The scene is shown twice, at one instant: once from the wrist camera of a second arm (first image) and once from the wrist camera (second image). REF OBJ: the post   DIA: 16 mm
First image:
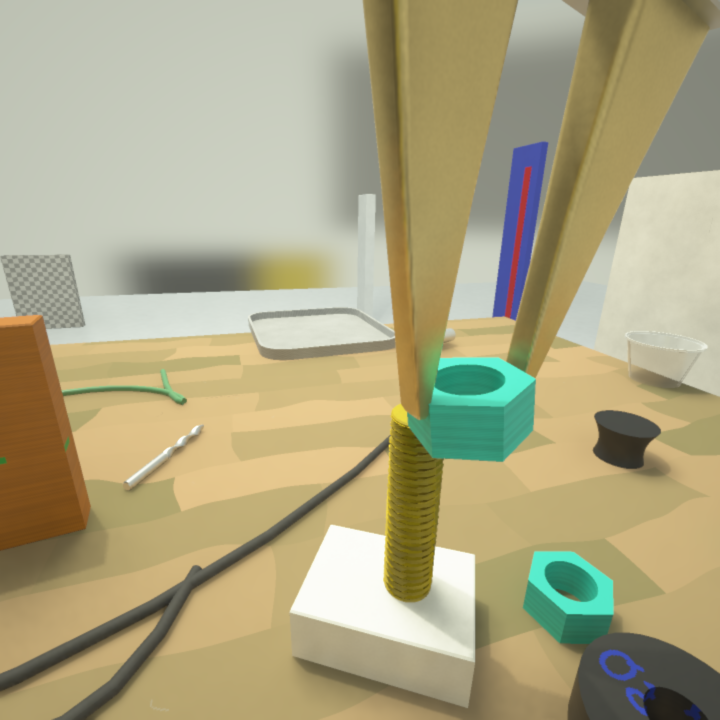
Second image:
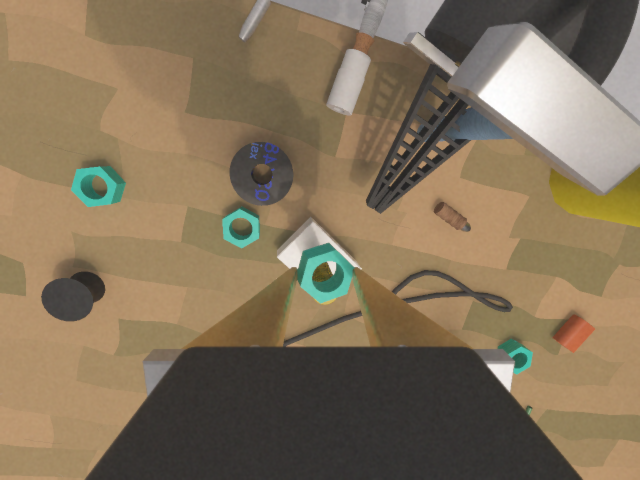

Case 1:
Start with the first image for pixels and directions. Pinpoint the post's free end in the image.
(419, 412)

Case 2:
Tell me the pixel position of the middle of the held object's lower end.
(468, 428)

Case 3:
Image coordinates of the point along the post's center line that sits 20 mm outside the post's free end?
(424, 343)

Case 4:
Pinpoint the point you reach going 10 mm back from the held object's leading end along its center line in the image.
(467, 392)

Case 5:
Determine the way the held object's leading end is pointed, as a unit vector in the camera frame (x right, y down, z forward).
[0.12, 0.92, 0.37]

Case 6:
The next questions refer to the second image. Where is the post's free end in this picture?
(325, 292)

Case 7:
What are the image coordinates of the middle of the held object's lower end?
(321, 267)

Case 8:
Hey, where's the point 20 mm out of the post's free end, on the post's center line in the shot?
(330, 308)

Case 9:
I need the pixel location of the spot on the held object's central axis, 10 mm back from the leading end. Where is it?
(326, 274)

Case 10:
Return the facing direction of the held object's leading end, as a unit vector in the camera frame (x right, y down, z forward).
[-0.25, -0.26, 0.93]

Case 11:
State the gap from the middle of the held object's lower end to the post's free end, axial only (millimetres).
2

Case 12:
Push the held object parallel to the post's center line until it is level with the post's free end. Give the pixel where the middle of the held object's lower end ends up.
(321, 266)

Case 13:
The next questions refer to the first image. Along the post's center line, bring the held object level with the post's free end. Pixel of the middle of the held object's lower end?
(467, 435)

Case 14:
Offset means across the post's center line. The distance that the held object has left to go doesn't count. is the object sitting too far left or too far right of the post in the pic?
too far right

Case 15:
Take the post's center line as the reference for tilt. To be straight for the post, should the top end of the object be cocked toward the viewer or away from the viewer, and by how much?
Away from the viewer, 4°

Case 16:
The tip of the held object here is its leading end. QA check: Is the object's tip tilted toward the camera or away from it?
The tip is tilted 4° away from the camera.

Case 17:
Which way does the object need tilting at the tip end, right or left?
Left

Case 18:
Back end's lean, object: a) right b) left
b

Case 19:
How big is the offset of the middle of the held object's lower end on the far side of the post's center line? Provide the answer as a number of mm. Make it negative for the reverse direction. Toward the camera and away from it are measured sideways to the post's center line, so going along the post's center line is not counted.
-10

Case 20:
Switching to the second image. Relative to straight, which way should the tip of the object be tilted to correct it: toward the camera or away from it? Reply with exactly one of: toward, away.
away

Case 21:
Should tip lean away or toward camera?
away
